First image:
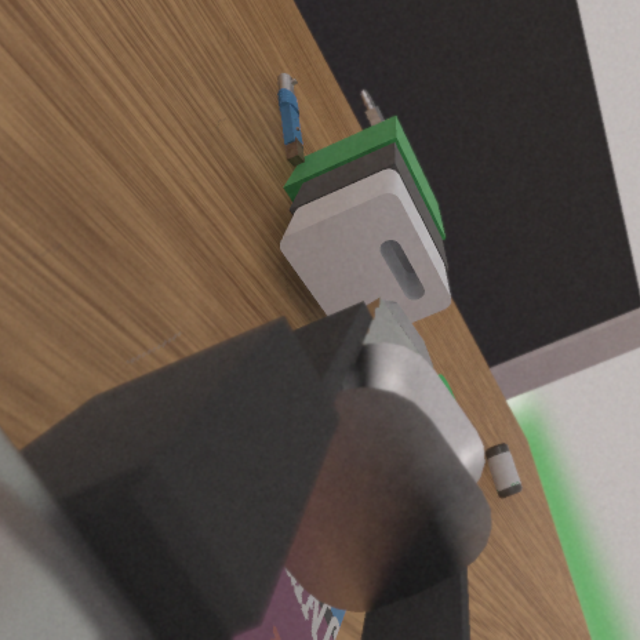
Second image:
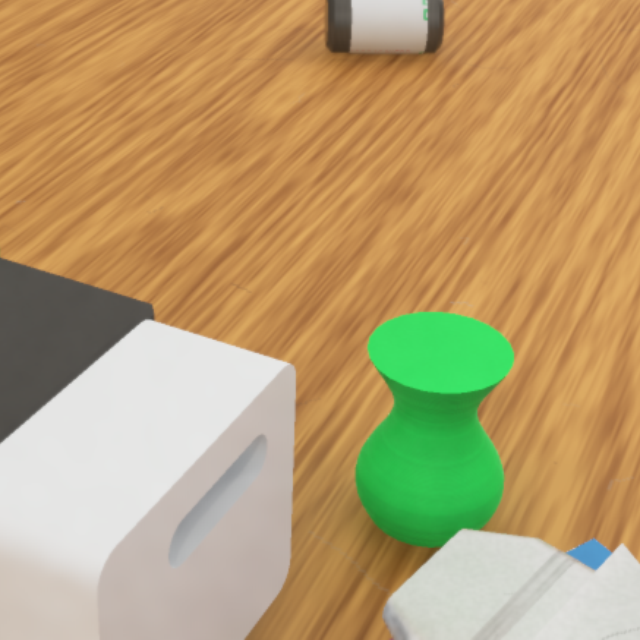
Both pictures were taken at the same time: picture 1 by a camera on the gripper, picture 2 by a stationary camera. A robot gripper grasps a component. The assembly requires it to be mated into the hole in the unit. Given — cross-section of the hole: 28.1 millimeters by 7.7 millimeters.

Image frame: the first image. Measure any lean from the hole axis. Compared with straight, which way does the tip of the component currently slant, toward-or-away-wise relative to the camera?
Away from the camera
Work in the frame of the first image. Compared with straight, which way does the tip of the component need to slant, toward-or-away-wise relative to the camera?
Toward the camera
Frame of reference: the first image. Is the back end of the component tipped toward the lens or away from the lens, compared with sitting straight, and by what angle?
Toward the lens, 14°
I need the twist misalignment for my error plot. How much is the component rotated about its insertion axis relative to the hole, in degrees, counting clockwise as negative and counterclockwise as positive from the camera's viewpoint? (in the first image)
8°
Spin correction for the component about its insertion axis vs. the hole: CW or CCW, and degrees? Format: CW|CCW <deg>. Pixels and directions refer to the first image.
CW 8
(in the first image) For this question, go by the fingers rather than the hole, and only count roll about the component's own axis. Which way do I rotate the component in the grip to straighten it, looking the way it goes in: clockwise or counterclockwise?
clockwise
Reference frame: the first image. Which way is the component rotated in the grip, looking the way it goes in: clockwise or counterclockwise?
counterclockwise
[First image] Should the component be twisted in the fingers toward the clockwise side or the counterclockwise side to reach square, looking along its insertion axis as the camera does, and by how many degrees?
the clockwise side, 8 degrees
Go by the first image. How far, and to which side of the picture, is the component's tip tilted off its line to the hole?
6° to the right
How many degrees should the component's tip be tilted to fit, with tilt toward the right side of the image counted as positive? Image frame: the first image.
-6°
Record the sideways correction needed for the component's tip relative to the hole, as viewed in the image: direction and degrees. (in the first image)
Left, 6°
